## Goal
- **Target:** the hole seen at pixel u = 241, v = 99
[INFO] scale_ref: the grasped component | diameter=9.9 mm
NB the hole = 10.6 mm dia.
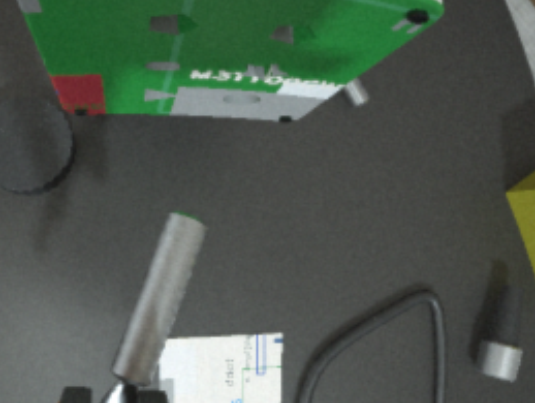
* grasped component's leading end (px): (188, 217)
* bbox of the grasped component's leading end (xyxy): [172, 210, 204, 224]
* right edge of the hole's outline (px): (260, 99)
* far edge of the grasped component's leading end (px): (188, 221)
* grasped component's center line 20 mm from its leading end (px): (159, 299)
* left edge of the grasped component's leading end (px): (172, 212)
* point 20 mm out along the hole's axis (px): (243, 168)
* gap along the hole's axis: 35.3 mm
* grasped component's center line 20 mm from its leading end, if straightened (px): (187, 304)
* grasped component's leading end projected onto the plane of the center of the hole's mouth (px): (186, 72)
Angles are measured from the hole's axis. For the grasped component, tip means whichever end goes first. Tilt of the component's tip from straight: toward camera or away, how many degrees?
Away, 10°
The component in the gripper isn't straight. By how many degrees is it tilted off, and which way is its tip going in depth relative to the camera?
10°, tip away from the camera
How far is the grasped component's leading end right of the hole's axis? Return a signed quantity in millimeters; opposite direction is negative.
-13.9
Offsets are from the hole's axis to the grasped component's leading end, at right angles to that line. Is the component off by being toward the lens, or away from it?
Toward the lens, 21.7 mm.
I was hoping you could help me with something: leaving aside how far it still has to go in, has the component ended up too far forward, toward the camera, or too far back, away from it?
forward
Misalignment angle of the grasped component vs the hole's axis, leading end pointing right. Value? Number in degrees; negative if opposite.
18
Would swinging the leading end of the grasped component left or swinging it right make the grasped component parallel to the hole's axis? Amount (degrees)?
18° left
